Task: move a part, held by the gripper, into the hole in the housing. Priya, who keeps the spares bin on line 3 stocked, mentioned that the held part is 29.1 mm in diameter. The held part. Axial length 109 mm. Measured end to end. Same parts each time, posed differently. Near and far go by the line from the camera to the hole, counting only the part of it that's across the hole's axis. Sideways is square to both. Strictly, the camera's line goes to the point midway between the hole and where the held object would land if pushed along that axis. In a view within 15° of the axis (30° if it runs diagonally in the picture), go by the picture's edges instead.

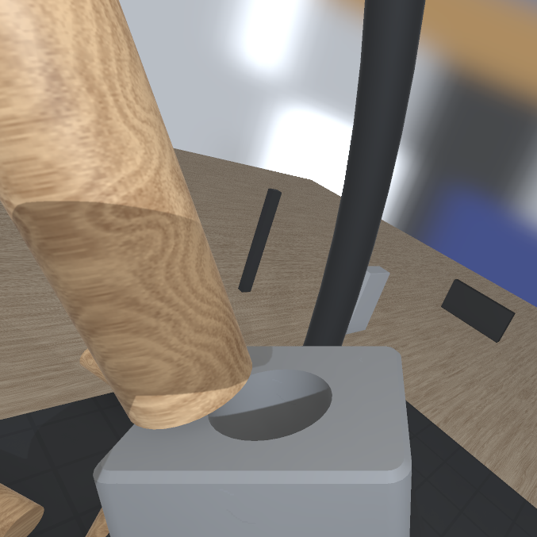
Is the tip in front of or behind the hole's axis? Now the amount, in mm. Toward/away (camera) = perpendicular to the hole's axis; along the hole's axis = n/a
9 mm behind

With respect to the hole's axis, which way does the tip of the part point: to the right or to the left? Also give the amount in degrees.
11 degrees right

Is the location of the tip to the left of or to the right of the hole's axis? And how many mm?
17 mm left
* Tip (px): [192, 382]

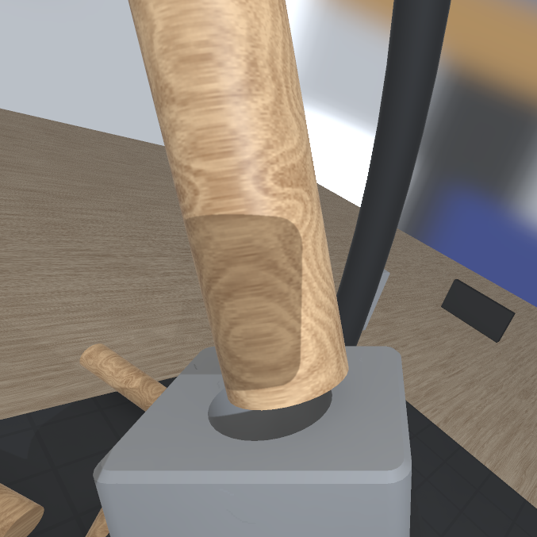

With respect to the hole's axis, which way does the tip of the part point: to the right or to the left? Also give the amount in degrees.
6 degrees right

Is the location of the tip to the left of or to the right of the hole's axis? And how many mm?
5 mm right
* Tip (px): [289, 377]
